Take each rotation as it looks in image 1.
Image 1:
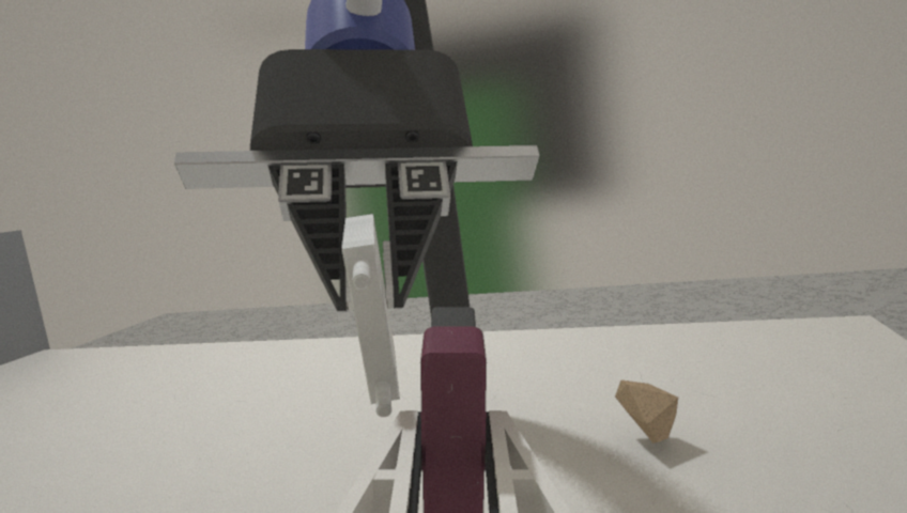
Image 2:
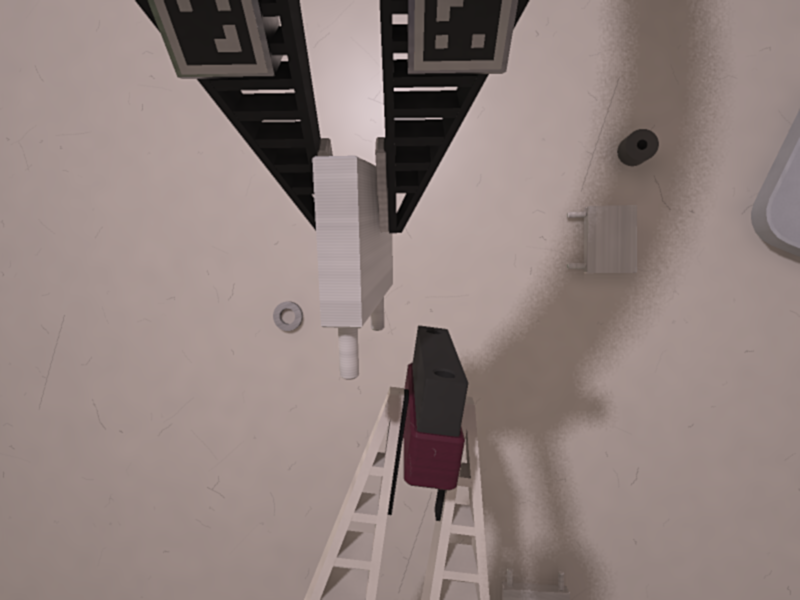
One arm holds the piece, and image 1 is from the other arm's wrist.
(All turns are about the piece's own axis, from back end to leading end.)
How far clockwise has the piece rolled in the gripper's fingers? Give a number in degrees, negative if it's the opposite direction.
-6
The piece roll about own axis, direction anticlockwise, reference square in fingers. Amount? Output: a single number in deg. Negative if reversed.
6
